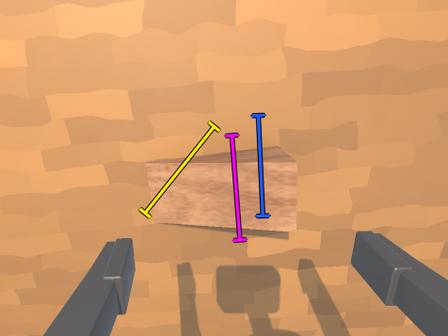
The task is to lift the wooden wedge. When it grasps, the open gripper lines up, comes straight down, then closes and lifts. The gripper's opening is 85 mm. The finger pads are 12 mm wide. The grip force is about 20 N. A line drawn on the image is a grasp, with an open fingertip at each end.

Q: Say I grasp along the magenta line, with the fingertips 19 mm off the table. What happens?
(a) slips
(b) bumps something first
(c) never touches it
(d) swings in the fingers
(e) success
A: e
